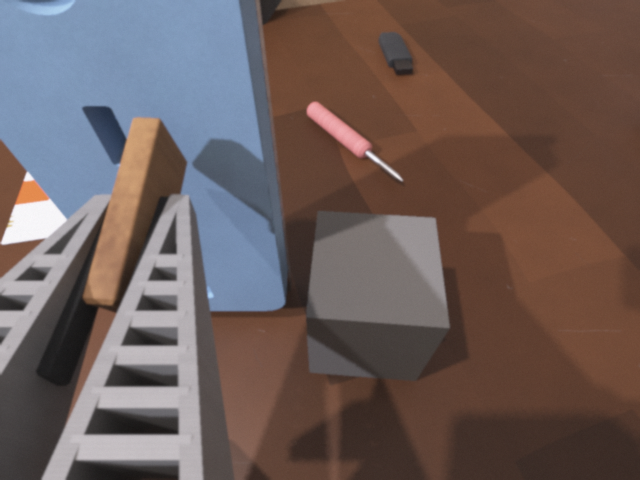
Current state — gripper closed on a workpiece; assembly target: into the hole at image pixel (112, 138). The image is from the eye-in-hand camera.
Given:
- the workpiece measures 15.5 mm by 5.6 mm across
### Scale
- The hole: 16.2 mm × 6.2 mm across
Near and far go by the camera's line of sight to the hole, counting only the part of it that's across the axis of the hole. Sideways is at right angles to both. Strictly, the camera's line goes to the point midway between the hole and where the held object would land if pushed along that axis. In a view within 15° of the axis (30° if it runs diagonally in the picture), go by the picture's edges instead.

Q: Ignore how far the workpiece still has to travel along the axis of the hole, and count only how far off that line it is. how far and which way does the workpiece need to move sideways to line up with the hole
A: 8.8 mm left
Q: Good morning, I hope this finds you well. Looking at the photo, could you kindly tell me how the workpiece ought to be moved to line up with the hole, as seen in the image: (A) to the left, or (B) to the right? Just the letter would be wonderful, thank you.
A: A
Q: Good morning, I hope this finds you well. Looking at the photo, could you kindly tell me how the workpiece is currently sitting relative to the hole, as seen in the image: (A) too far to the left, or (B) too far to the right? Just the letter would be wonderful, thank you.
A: B
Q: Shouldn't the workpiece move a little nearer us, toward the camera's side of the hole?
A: No
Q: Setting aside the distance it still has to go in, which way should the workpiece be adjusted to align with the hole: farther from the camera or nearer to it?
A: Farther
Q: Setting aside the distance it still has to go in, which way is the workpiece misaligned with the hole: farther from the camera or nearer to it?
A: Nearer
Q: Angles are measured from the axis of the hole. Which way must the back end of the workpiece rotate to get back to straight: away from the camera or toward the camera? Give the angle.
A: Toward the camera, 16°
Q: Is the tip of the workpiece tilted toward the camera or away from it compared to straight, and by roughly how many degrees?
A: Toward the camera, 16°
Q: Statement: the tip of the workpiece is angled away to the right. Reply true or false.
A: false
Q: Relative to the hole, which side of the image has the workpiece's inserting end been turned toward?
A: Left
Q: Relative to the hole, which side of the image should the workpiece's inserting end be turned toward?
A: Right
